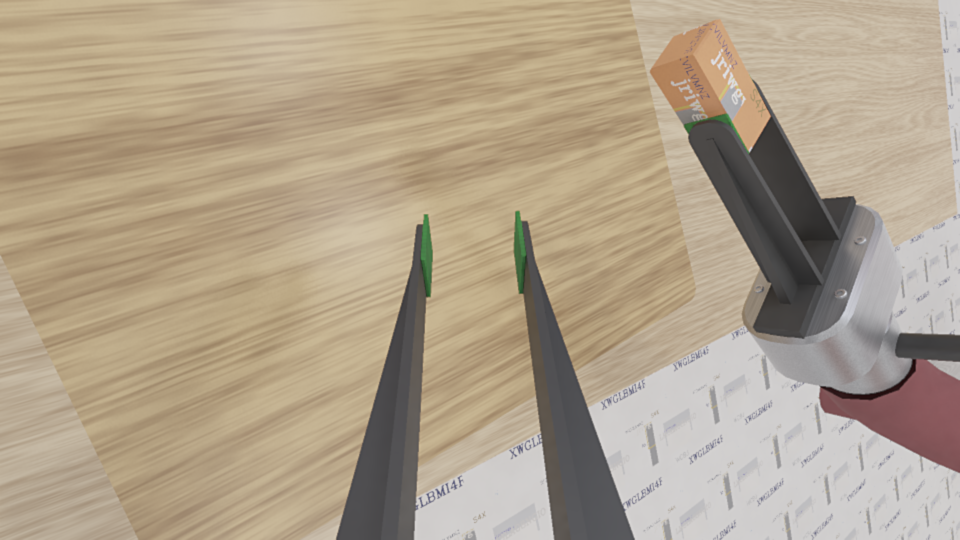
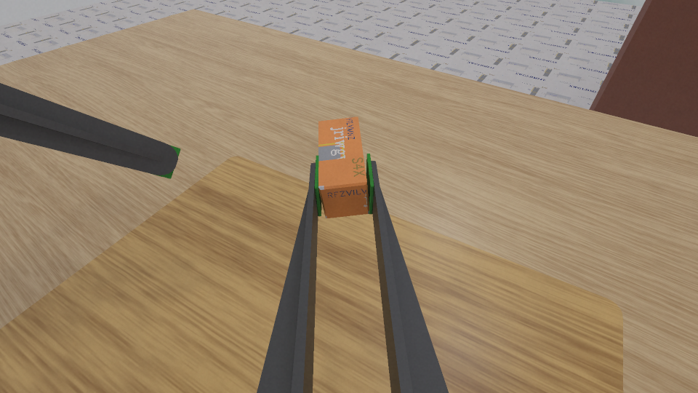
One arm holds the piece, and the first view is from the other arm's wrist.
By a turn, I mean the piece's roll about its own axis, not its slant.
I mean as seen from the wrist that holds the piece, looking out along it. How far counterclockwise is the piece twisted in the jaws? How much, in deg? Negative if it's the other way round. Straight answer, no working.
+5
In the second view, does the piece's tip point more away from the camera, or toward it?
Away
